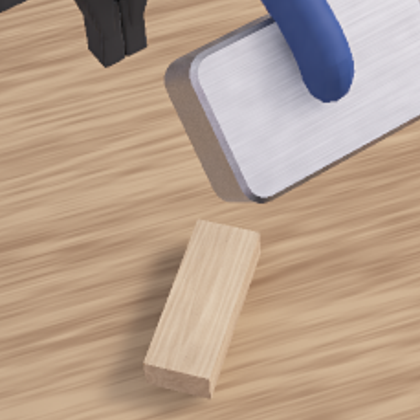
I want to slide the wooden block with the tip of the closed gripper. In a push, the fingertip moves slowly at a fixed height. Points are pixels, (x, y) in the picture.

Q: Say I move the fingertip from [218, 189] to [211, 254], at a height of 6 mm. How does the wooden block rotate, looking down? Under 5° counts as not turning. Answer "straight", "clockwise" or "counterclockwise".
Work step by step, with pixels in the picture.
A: In the picture, it goes mostly down.
The center of mass is at [204, 306].
The push's line passes through the center of mass.
Pushing down, through the center of mass, slides it with almost no turn.
Answer: straight
